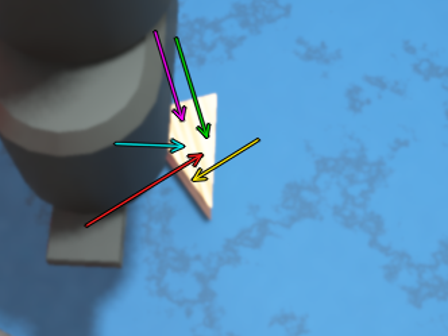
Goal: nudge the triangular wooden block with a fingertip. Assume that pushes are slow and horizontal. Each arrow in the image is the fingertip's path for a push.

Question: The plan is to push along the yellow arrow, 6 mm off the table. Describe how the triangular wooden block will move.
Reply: It slides, and turns clockwise by about 30° (seen from above).
